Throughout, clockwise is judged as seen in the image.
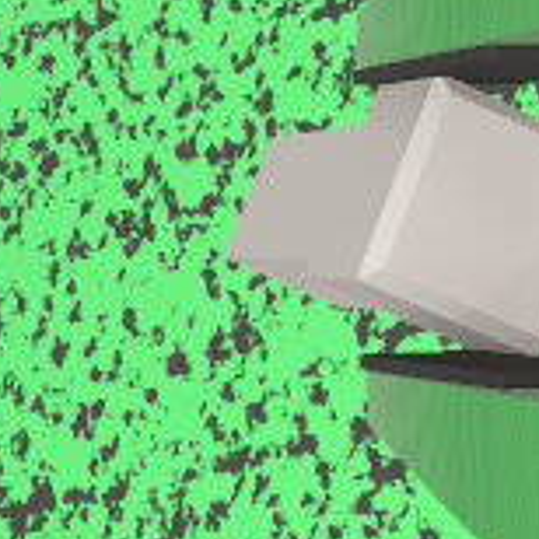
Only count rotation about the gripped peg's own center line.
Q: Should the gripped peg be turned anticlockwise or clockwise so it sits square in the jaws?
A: anticlockwise

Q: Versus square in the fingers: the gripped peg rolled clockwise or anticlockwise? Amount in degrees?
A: 24° clockwise

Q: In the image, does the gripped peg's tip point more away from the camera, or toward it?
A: away
